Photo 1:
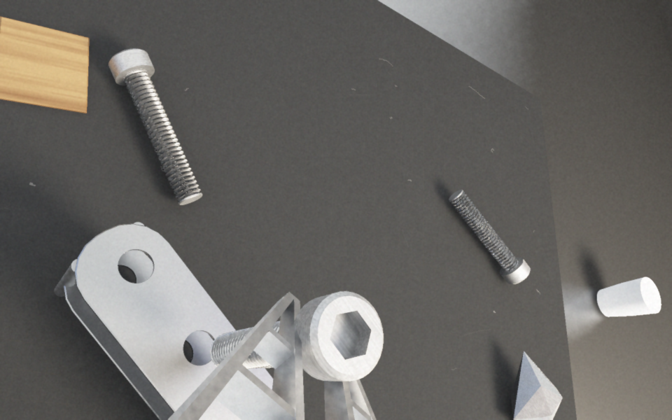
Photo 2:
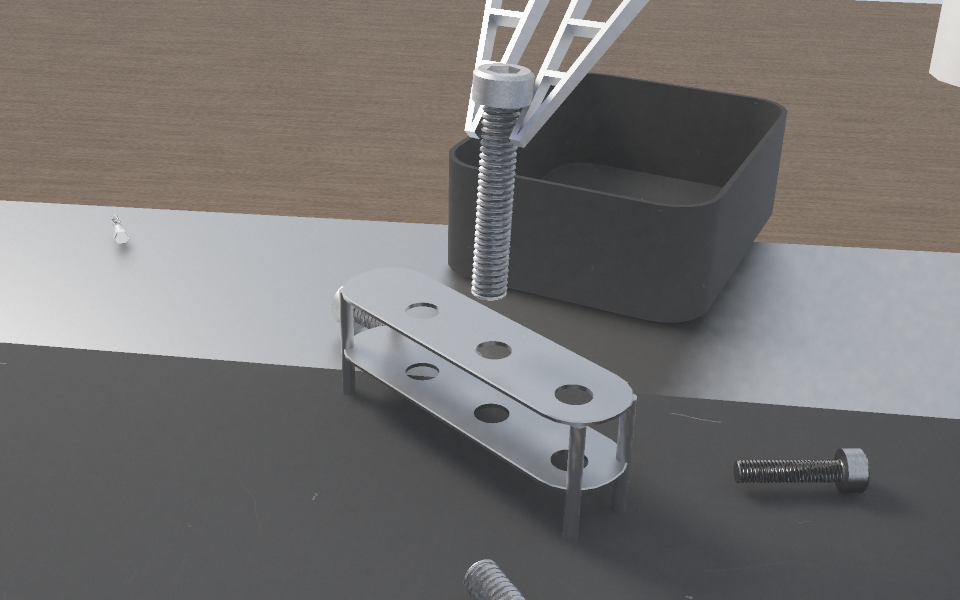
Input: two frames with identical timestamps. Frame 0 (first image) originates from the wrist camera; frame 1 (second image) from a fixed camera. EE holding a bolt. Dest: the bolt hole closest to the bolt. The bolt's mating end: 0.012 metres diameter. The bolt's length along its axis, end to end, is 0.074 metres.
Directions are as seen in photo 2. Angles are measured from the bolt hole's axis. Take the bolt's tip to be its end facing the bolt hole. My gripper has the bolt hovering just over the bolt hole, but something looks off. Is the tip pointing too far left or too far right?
Too far left.
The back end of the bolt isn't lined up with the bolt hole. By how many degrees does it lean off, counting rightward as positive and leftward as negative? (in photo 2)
+2°
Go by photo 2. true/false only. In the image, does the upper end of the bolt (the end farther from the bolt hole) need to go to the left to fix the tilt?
true
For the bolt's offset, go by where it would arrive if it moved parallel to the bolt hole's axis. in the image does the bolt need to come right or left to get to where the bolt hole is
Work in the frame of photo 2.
right
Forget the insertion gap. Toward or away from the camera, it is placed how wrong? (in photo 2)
Too far away from the camera
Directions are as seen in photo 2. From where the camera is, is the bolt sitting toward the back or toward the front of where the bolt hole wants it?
back
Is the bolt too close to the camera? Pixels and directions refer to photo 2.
No.
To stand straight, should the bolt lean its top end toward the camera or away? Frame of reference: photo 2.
toward
